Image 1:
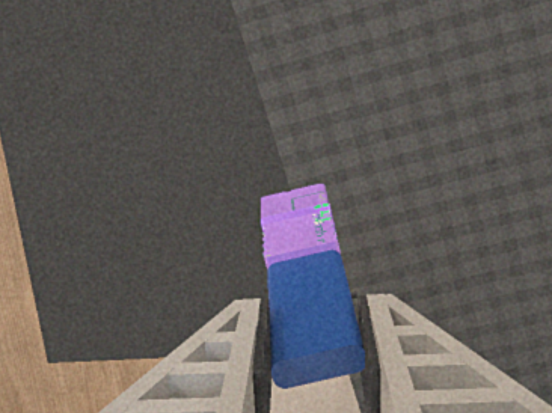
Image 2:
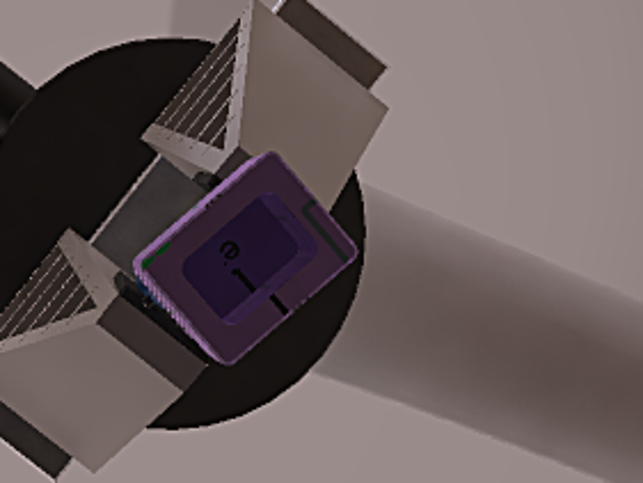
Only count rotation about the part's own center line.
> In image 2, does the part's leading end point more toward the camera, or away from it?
toward
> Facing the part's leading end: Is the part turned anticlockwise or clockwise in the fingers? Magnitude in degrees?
11° clockwise
